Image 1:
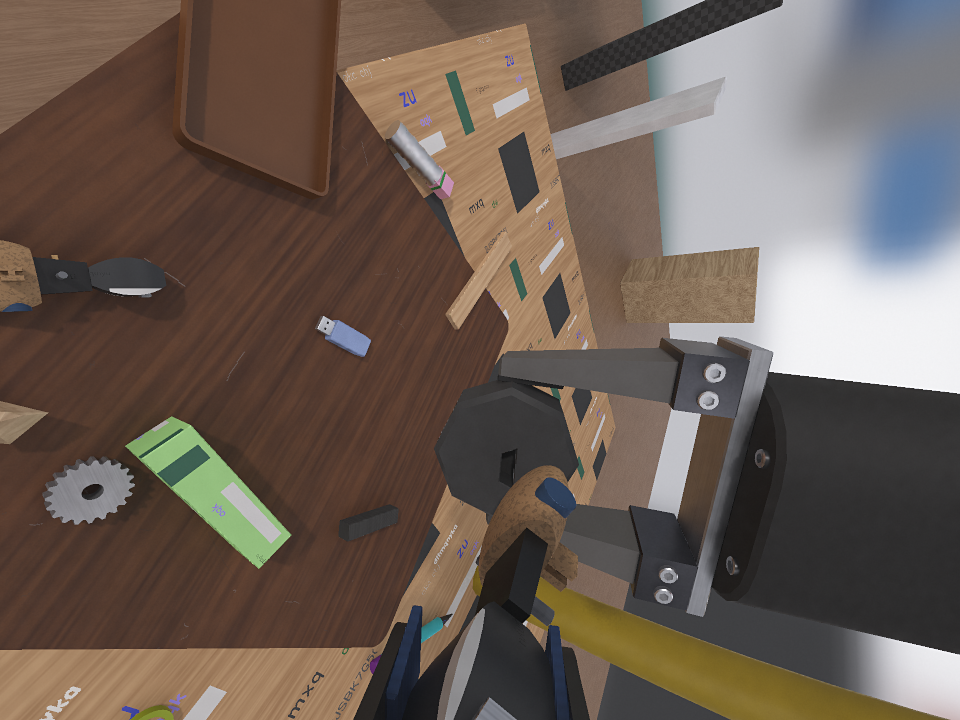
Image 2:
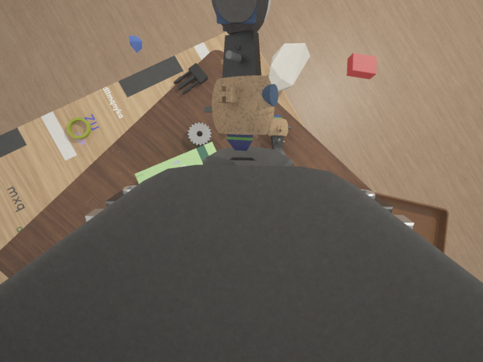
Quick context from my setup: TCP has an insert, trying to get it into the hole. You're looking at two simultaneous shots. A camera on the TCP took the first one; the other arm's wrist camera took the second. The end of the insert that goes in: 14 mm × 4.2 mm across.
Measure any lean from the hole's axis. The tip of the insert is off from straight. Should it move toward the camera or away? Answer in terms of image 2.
away
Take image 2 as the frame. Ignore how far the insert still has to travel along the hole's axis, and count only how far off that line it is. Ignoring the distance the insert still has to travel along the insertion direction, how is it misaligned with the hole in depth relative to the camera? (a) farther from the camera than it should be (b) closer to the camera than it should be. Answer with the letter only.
b
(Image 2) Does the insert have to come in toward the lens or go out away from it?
out
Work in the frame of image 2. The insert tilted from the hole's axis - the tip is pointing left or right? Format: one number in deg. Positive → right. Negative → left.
0
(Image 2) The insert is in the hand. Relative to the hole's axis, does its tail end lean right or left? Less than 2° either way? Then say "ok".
ok
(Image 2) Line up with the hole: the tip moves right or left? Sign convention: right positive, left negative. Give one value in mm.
0.0
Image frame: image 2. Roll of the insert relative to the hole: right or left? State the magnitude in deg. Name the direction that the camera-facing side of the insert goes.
Left, 29°
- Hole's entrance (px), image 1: [507, 468]
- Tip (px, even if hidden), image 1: [535, 483]
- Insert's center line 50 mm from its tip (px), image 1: [498, 625]
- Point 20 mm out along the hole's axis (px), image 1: [505, 505]
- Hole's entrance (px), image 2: [241, 158]
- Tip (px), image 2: [241, 150]
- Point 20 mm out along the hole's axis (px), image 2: [241, 120]
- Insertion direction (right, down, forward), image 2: [-0.01, 0.91, 0.42]
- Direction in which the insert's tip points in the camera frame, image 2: [0.00, 0.97, 0.25]
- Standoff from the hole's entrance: 7.3 mm
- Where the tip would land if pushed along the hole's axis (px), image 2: [241, 164]
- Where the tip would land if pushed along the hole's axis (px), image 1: [533, 471]
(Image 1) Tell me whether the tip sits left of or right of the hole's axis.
Right
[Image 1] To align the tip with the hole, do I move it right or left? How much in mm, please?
Left, 8.7 mm
